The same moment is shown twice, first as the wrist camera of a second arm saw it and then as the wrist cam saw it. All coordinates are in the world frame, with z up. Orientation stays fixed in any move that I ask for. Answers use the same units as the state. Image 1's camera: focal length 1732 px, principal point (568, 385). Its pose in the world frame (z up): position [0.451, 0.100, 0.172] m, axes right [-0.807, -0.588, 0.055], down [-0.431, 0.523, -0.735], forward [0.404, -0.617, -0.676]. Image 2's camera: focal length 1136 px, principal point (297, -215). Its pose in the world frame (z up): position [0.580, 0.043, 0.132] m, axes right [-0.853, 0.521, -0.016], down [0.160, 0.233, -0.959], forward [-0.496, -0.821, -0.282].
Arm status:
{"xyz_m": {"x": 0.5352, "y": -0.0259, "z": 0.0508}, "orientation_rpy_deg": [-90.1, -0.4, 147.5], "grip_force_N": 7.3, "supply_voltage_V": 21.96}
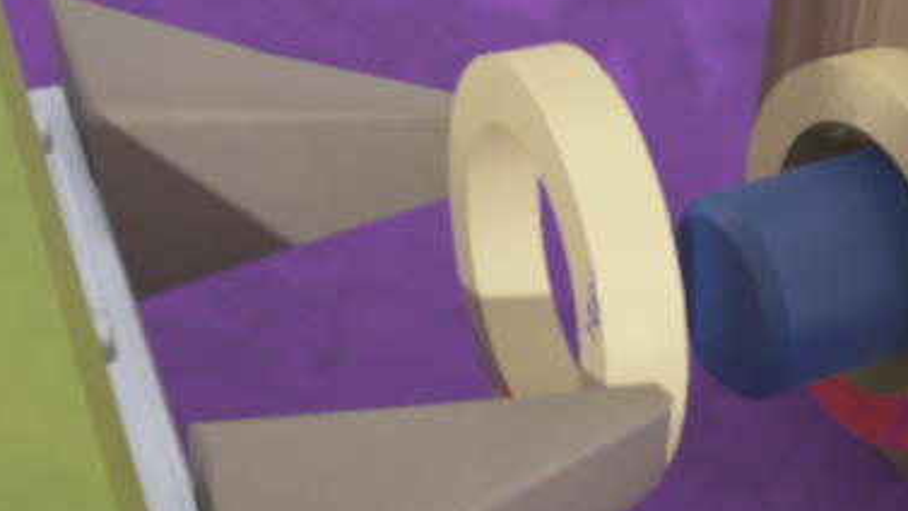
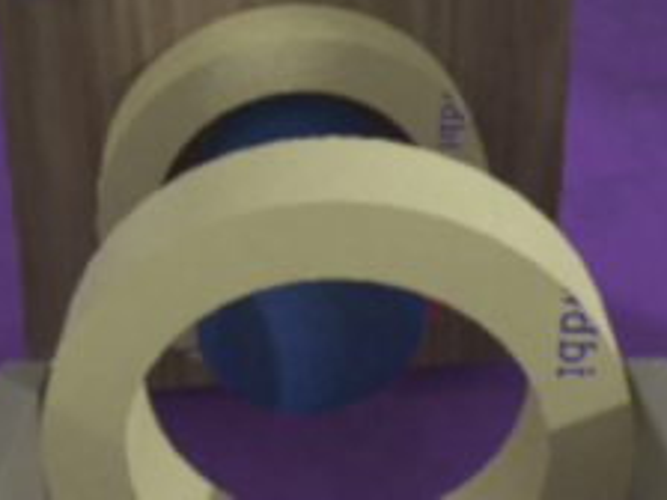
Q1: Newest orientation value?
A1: [-90.1, -0.4, 147.5]
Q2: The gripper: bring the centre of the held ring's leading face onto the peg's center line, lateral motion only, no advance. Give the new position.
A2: {"x": 0.5354, "y": -0.0260, "z": 0.0393}
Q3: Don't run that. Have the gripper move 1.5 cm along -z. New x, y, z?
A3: {"x": 0.5352, "y": -0.0259, "z": 0.0358}
